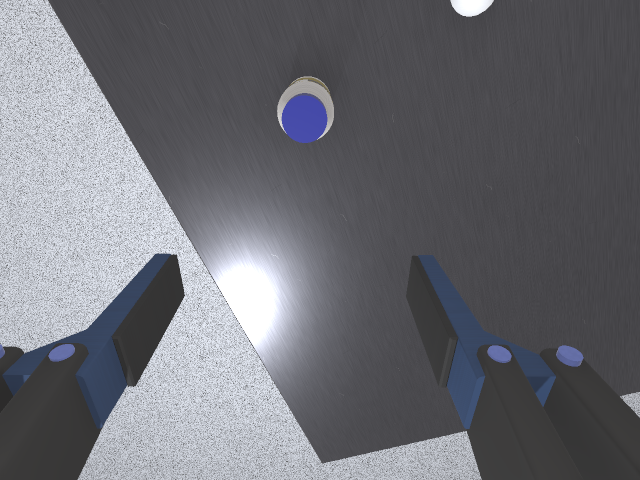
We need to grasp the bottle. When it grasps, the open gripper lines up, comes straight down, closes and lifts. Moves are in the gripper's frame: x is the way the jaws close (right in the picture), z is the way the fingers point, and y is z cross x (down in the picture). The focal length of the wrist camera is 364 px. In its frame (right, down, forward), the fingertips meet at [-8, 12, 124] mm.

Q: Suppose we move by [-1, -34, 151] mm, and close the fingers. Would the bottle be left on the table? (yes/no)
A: no

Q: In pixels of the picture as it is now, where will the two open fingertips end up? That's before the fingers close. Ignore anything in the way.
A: [247, 109] and [362, 110]
